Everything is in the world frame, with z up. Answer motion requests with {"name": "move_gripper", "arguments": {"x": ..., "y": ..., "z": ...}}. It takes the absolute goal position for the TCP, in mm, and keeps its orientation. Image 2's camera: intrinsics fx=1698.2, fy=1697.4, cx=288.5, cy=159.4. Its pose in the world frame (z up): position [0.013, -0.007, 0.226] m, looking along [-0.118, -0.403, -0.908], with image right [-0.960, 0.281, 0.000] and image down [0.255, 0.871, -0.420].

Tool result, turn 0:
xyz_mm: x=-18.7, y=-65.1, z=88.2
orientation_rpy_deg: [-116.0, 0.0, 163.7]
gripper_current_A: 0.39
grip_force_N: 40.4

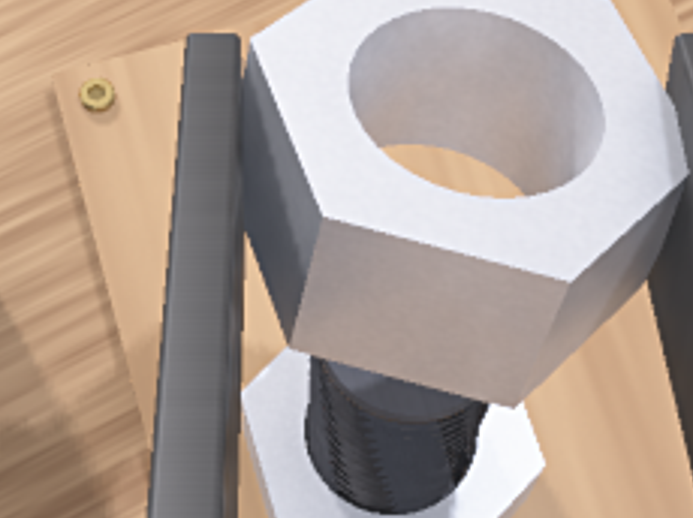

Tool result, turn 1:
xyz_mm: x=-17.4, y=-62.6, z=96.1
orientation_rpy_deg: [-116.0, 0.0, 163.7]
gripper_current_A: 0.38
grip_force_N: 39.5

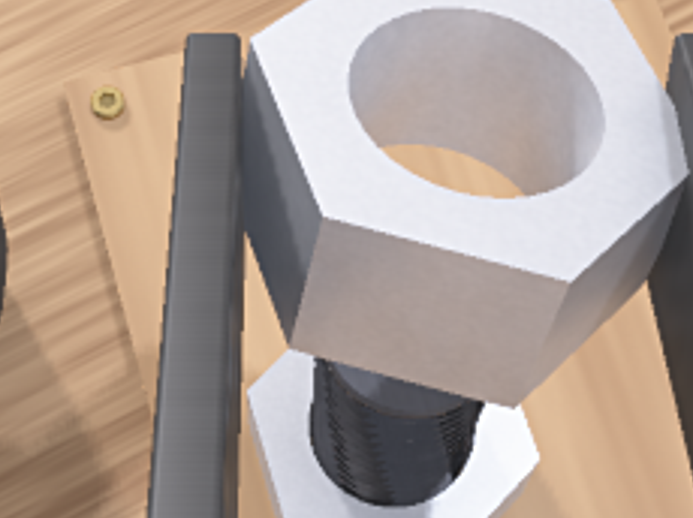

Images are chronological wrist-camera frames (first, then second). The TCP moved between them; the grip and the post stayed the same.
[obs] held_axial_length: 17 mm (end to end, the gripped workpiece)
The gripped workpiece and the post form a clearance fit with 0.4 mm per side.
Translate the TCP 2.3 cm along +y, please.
{"name": "move_gripper", "arguments": {"x": -17.4, "y": -39.6, "z": 96.1}}
